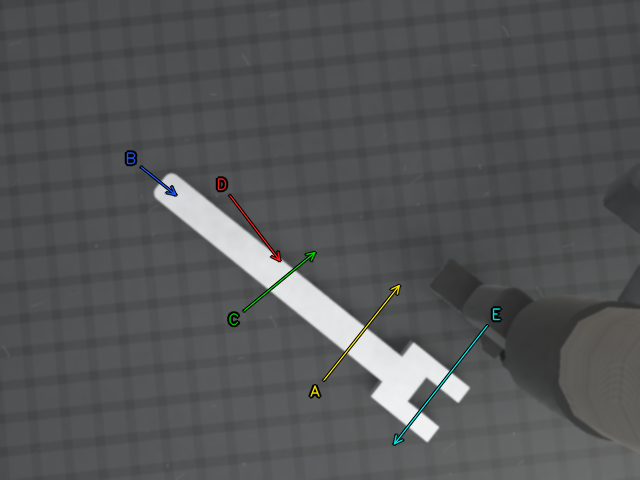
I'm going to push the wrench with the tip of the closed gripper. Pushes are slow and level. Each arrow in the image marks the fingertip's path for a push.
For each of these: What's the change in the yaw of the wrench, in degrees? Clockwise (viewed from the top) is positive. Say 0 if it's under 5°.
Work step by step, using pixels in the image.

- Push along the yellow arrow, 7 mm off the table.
Center of mass: (316, 307)
Path: (323, 380) to (399, 285)
Looking along the push, its line passes 37 mm right of the center of mass.
Pushing on the right turns it counterclockwise.
Answer: -27
